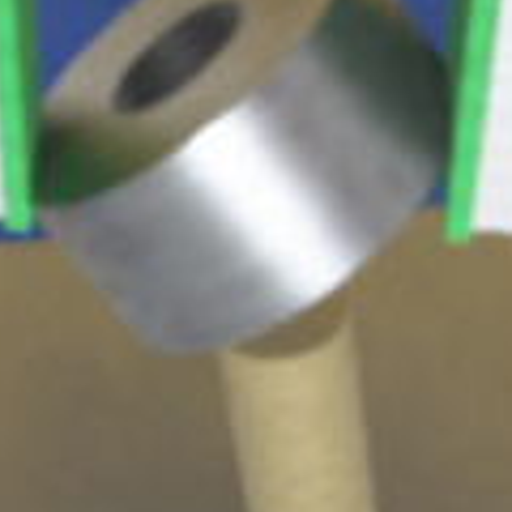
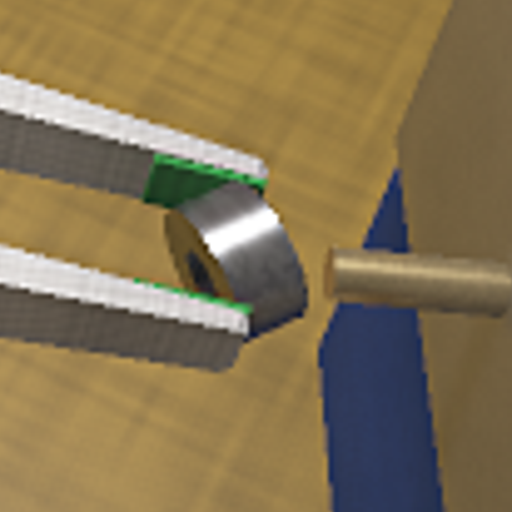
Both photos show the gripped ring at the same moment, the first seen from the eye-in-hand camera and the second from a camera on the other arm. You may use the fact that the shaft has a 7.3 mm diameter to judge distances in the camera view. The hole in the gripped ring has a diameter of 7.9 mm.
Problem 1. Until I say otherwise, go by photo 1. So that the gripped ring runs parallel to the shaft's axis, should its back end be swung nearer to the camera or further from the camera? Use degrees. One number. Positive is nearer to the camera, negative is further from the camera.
14
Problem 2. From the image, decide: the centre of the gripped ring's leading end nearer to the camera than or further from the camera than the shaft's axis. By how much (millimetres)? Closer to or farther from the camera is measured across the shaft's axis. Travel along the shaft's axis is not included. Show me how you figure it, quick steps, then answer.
Photo 1: leading end at x=296, y=209, shaft at x=280, y=311
Photo 2: leading end at x=267, y=248, shaft at x=329, y=273
Let g be the gap along the axis, d the offset away from photo 1's camera, and s the offset to the right in photo 1
s ≈ 1.6 mm
In photo 1 it looks 4.8 mm out along the axis: 0.74 g + 0.68 d - 0.01 s = 4.8
In photo 2 it looks 8.1 mm out along the axis: 0.97 g + 0.17 d + 0.15 s = 8.1
Solving: g = 8.5 mm, d = -2.1 mm
Answer: Nearer, 2.1 mm
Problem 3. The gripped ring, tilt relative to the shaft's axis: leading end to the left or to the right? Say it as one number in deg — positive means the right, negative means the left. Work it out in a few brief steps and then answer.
Leading end at x=296, y=209
10 mm back along its center line: x=174, y=54
If it were straight, that would be at x=272, y=42
The difference has a component of 98.7 px to the left
At about 21.39 px/mm, that's 98.7 / 21.39 = 4.6 mm
Its back end leans asin(4.6 / 10) = 27° that way, so its leading end points to the right
Answer: 27
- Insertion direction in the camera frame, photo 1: [0.11, 0.59, 0.80]
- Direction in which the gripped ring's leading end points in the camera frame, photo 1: [0.57, 0.61, 0.55]
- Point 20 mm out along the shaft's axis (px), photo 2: x=178, y=259
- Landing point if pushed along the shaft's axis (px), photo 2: x=331, y=254
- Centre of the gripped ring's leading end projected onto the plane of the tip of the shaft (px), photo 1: x=314, y=334
